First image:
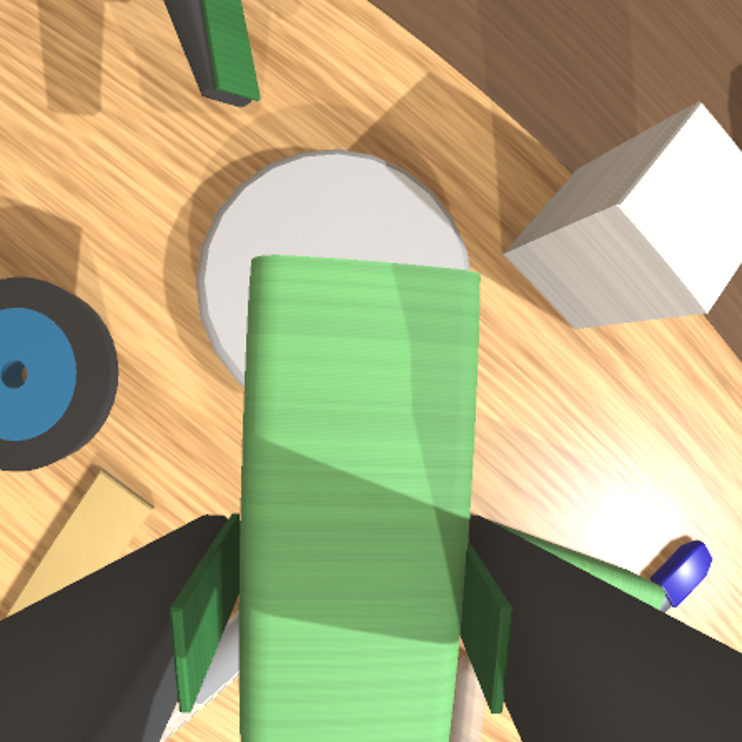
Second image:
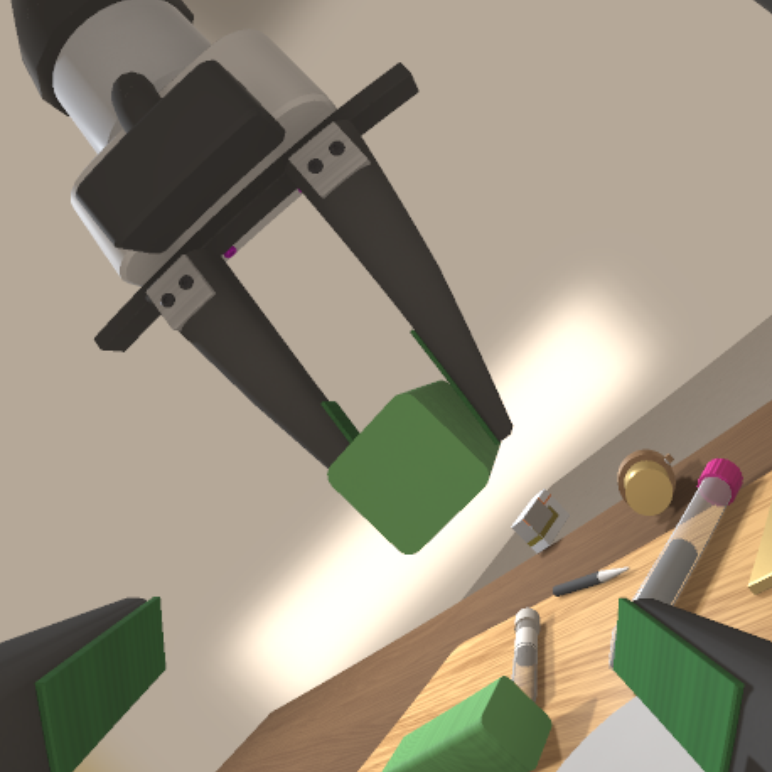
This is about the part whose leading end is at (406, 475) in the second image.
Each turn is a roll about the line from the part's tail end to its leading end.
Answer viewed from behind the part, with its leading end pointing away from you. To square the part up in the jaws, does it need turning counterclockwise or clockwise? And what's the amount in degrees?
8.7° counterclockwise

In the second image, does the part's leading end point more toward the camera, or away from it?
toward

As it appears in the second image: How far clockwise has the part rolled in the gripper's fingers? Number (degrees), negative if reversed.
-8.7
